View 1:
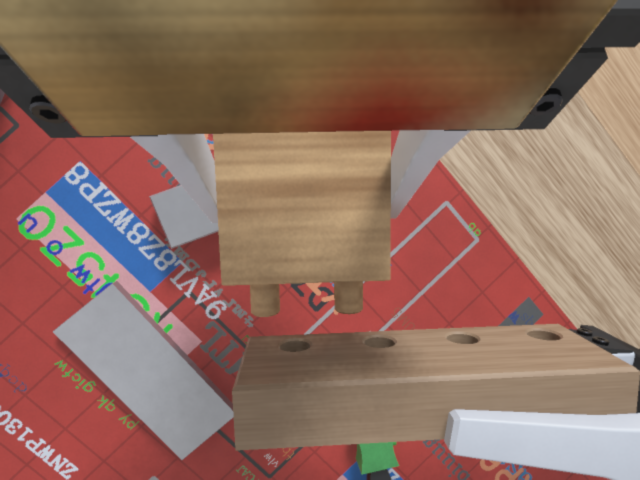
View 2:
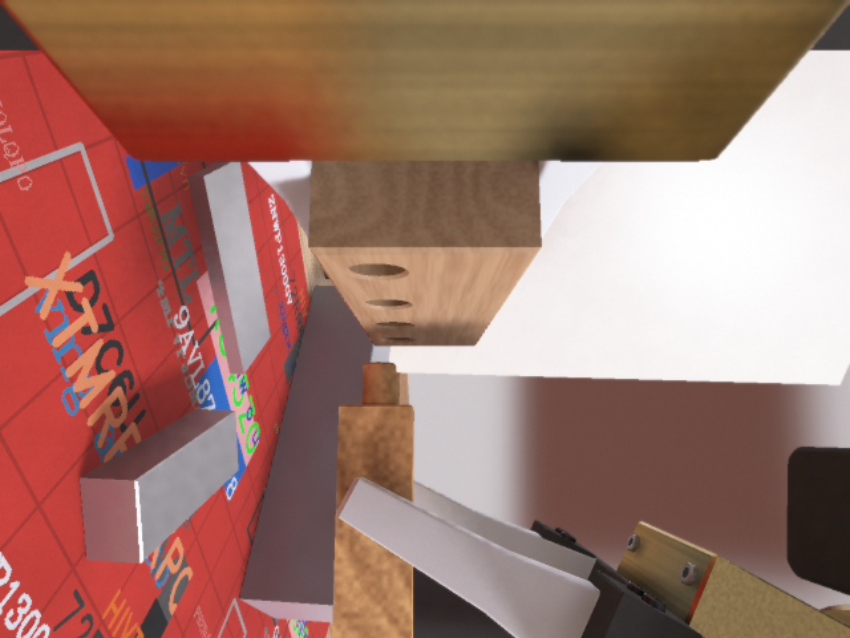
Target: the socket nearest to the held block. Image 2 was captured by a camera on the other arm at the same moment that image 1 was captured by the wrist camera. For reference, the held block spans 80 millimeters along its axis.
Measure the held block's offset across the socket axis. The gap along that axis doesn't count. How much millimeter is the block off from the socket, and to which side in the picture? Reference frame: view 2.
3.6 mm to the left
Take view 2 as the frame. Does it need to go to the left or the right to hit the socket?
right
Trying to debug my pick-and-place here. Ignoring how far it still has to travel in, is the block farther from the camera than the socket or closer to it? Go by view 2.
Farther
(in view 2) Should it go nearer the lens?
Yes
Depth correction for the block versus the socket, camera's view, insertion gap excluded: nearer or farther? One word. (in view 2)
nearer
